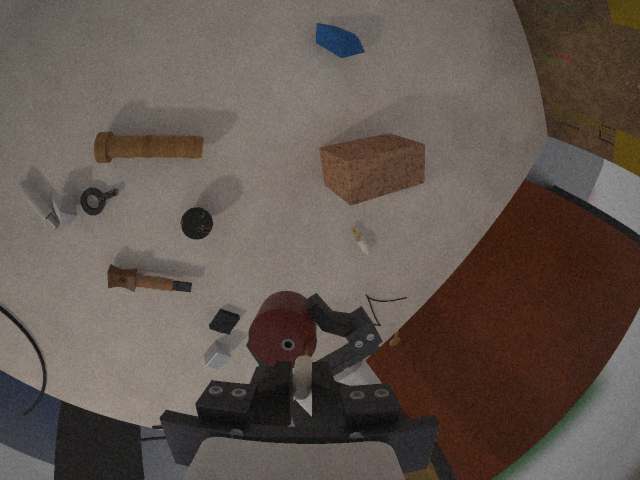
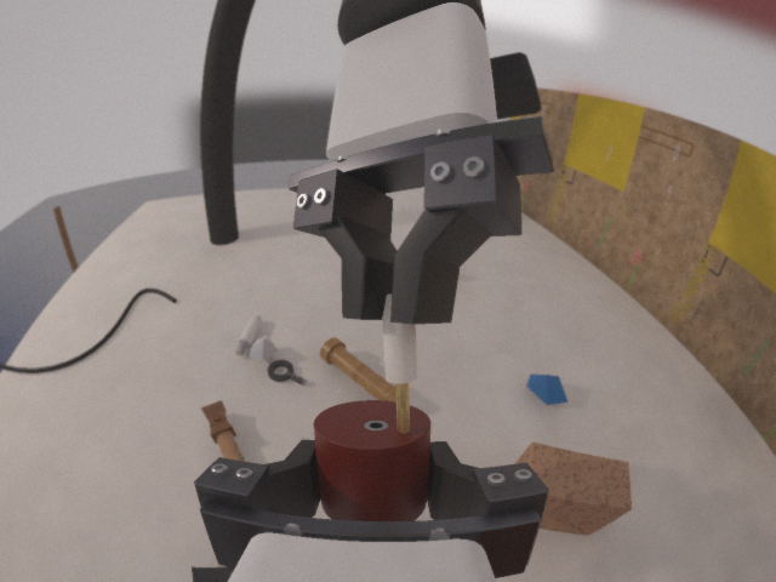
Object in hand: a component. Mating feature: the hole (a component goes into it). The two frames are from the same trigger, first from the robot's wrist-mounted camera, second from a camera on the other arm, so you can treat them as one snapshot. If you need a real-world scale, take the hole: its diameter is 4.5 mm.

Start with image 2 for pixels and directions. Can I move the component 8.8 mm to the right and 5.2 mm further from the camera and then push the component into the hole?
No. That move goes the wrong way. Tilt the component's tail end 3 degrees to the right, pivoting on its tip. Move the component 8.8 mm to the left and 5.2 mm further from the camera. Then push it straight in.
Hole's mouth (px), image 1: (288, 344)
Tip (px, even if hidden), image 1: (306, 344)
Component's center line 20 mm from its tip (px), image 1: (304, 364)
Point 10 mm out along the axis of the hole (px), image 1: (286, 353)
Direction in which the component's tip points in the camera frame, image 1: [0.00, -0.17, 0.99]
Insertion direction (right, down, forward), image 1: [-0.02, -0.11, 0.99]
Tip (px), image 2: (404, 431)
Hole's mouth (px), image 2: (376, 425)
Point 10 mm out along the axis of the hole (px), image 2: (375, 397)
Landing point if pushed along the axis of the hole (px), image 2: (403, 432)
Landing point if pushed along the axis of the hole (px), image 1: (306, 344)
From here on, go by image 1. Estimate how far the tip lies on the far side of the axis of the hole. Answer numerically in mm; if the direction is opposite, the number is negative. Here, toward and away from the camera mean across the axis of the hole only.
-1.8
